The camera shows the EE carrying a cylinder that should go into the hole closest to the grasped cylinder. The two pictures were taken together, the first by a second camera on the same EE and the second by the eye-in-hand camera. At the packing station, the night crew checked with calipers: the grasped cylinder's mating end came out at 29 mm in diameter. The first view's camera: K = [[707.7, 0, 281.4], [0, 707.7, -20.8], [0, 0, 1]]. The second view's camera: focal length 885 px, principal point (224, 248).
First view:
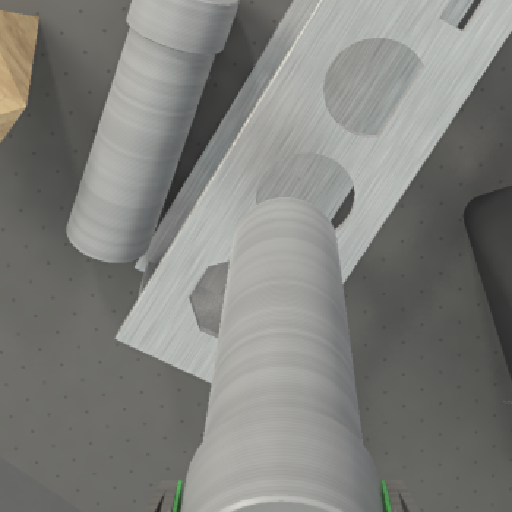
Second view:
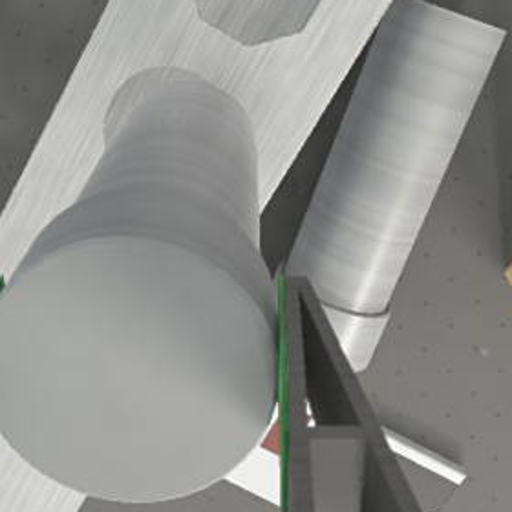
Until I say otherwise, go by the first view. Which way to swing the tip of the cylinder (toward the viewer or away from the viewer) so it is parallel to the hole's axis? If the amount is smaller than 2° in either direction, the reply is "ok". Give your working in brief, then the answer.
If it were straight, the cylinder would be seen about 33° from end-on
It's seen about 30° from end-on
Its rear end leans 33 - 30 = 3° toward the viewer, so its tip points away from the viewer
Final answer: Toward

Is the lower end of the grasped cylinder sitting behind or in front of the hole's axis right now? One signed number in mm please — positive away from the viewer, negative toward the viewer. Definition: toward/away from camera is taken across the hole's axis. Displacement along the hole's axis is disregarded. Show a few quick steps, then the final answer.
The first view: tip at (285, 246), hole at (305, 198)
The second view: tip at (187, 150), hole at (167, 132)
Let g be the gap along the axis, d the offset away from the first view's camera, and s the offset to the right in the first view
s ≈ -7.5 mm
In the first view it looks 11.7 mm out along the axis: 0.5 g + 0.87 d + 0.03 s = 11.7
In the second view it looks 0.6 mm out along the axis: 0.24 g - 0.73 d + 0.65 s = 0.6
Solving: g = 23.5 mm, d = 0.2 mm
Final answer: 0.2

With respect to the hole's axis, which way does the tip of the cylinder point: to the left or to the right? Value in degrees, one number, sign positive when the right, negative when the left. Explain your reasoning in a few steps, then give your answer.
Tip at (285, 246)
50 mm back along its center line: (283, 377)
If it were straight, that would be at (295, 387)
The difference has a component of 10.2 px to the left
At about 4.86 px/mm, that's 10.2 / 4.86 = 2.1 mm
Its rear end leans asin(2.1 / 50) = 2° that way, so its tip points to the right
Final answer: 2

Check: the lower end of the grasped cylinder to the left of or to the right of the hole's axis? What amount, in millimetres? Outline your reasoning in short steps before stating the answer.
Tip at (285, 246), hole at (305, 198)
Gap along the axis ≈ 23.5 mm
Pushed straight in, it lands at (281, 202)
Its miss has a component of 24.3 px to the left
Scale that way ≈ 3.25 px/mm
Offset = 24.3 / 3.25 = 7.5 mm
Final answer: Left, 7.5 mm
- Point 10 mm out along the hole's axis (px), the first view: (308, 216)
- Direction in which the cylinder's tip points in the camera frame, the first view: [0.01, -0.17, 0.99]
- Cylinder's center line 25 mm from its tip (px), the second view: (178, 187)
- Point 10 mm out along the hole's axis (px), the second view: (161, 141)
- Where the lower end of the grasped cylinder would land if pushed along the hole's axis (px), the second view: (199, 128)
